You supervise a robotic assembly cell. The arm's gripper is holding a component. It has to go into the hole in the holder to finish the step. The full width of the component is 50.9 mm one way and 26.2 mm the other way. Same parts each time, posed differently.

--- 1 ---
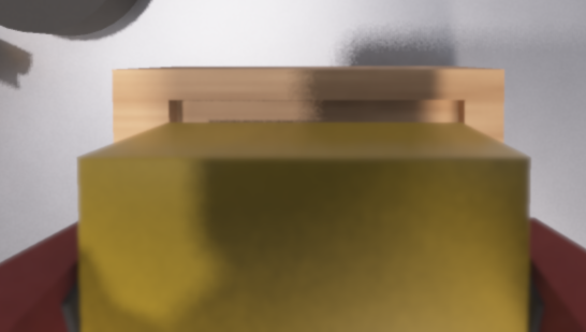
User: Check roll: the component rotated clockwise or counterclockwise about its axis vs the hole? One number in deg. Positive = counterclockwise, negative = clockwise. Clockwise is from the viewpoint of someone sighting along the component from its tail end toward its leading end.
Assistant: 0
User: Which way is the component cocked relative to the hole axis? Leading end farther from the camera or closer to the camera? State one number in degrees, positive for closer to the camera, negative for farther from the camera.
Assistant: 0
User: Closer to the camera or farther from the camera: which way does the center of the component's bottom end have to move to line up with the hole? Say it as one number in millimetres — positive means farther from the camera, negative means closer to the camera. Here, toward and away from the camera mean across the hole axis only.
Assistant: 0
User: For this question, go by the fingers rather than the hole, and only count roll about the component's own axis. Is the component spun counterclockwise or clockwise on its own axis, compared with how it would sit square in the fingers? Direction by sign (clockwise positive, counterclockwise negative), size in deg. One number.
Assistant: 0
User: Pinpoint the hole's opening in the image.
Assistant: (316, 183)

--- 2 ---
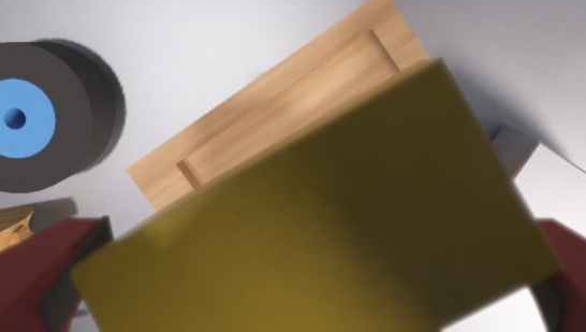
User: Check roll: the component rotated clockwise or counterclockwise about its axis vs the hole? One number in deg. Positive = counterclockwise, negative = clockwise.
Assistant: -4
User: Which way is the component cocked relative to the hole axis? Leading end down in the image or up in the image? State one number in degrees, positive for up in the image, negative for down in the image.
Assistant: -4
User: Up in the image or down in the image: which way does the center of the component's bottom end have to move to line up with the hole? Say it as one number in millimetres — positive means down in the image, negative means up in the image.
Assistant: 0
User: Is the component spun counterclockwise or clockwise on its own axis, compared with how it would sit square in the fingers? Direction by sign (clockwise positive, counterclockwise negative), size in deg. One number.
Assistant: -30
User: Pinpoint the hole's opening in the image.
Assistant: (311, 152)

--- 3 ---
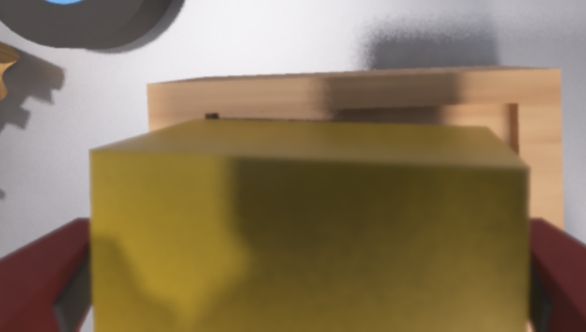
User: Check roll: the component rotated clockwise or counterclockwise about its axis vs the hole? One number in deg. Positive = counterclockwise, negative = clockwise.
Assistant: -2
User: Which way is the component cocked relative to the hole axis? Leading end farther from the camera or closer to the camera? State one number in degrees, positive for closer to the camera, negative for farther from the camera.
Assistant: 1
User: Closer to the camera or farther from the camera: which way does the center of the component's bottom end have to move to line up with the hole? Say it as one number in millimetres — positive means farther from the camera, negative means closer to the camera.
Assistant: 1
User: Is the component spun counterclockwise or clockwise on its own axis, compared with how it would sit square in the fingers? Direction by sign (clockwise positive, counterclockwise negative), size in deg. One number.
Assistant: 0
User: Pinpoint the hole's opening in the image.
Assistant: (362, 196)

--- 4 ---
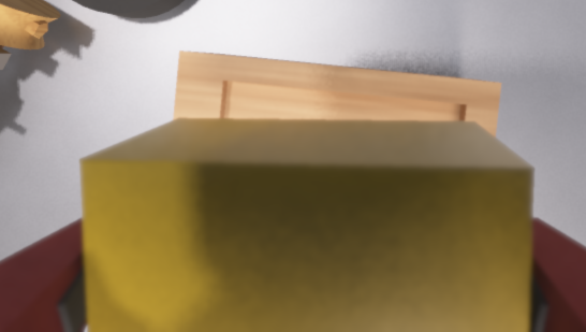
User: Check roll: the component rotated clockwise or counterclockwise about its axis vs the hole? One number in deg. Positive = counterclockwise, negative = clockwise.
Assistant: 6
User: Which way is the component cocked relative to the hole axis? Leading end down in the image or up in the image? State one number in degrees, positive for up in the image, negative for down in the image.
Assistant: 3
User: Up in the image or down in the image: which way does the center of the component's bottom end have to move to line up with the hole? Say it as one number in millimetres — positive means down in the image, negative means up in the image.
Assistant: 0
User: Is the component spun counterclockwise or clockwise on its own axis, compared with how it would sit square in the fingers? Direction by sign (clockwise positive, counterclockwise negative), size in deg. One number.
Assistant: 0
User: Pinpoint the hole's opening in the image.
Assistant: (338, 161)
